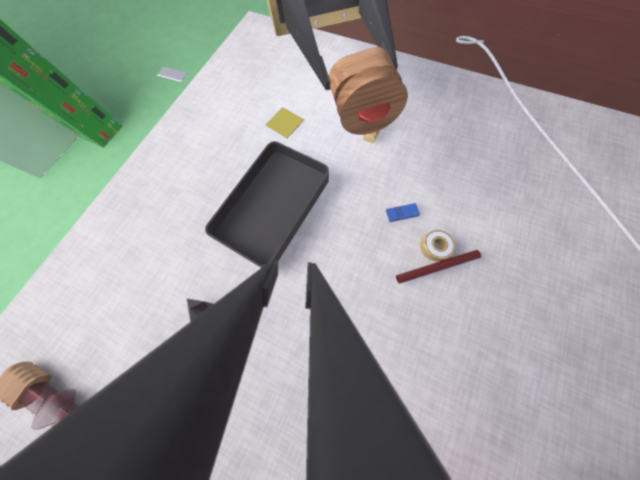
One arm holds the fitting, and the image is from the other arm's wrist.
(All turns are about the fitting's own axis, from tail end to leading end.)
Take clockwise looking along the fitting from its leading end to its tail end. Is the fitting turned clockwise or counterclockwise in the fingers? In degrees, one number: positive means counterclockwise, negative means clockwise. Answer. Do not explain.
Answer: +6
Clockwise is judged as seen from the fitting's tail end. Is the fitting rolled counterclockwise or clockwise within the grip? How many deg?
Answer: Clockwise, 6 deg
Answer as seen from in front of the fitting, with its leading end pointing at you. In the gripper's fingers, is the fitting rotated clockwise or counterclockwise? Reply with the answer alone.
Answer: Counterclockwise
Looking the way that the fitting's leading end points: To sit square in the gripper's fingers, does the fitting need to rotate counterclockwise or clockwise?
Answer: Counterclockwise
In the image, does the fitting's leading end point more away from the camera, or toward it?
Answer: Toward
